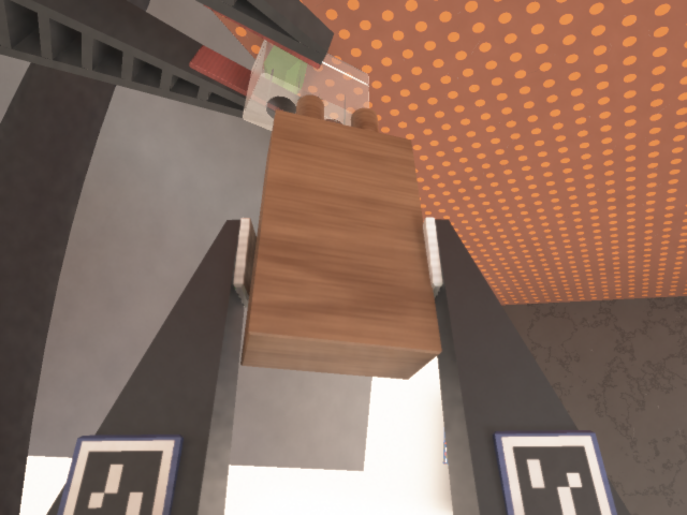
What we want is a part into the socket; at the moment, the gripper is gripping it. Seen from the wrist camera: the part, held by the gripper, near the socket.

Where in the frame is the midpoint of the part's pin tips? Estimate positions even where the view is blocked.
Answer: (337, 111)
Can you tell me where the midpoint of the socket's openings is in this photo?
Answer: (306, 120)
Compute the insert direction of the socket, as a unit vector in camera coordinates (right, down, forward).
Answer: [0.01, -0.84, 0.54]
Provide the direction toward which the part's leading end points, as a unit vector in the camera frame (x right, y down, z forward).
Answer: [-0.01, -0.82, 0.57]
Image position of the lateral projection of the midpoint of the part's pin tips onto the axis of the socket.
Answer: (306, 120)
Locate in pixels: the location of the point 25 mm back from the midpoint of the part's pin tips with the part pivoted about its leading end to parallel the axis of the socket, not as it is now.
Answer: (336, 173)
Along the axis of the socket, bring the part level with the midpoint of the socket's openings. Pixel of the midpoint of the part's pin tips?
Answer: (337, 110)
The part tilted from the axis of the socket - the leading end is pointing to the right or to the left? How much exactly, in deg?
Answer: 1 deg left
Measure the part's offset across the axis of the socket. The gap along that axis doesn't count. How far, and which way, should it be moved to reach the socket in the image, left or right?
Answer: 9 mm left
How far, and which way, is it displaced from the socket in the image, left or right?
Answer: 9 mm right
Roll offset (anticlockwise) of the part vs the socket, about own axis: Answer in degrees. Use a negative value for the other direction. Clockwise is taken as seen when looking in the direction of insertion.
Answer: 13
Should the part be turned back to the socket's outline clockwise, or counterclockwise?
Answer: clockwise
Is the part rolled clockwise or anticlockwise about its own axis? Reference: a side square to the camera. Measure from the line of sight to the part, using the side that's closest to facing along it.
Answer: clockwise
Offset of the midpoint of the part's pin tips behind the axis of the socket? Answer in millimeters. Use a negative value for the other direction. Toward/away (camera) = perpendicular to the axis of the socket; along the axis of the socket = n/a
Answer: -4
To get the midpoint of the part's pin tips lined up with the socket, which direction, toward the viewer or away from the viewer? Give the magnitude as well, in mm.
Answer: 4 mm away
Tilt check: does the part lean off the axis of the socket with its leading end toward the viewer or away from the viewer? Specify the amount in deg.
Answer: 2 deg away
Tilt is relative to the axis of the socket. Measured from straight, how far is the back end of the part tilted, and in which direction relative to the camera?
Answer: 2°, toward the camera
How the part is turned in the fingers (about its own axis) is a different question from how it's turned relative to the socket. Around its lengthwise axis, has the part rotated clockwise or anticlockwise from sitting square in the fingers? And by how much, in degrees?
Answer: 15 deg clockwise
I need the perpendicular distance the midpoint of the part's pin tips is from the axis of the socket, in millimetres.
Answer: 10
